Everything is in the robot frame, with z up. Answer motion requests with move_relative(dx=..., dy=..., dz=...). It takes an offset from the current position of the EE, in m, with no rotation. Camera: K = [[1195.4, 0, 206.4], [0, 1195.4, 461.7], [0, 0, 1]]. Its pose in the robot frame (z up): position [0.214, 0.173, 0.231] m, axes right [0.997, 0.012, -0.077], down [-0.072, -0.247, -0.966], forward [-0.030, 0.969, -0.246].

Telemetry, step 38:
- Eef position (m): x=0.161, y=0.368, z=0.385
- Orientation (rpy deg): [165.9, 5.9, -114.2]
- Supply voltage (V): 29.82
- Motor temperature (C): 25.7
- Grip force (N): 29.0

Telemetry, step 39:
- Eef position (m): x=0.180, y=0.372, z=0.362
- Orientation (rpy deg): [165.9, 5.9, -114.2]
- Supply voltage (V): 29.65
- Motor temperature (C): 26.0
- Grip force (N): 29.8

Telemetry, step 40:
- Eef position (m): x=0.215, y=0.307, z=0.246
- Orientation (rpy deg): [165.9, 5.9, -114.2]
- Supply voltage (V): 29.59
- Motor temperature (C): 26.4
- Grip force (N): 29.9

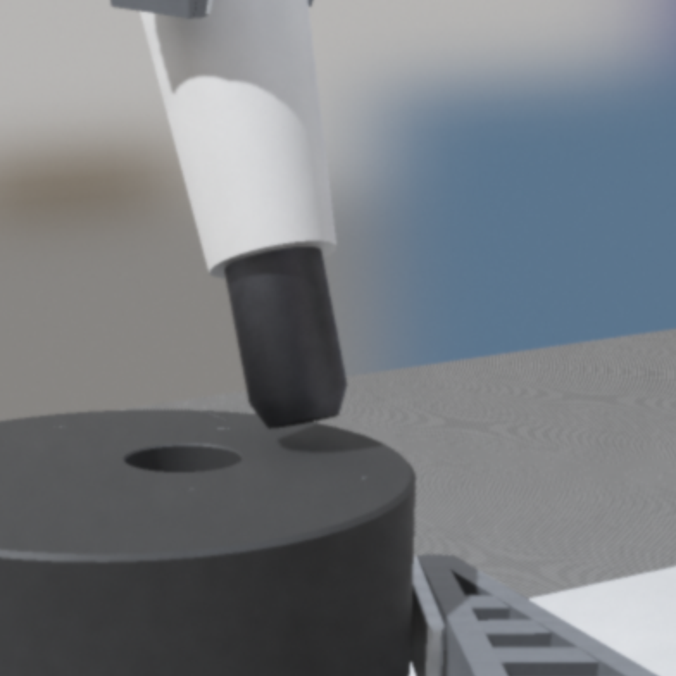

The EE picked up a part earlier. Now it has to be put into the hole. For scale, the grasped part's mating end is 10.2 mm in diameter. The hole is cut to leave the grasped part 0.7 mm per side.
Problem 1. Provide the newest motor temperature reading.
26.4 C

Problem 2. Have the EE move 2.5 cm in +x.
move_relative(dx=0.025, dy=0.000, dz=0.000)

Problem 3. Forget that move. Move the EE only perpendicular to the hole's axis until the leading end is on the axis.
move_relative(dx=-0.012, dy=-0.003, dz=0.001)

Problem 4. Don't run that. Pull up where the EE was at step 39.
x=0.180, y=0.372, z=0.362
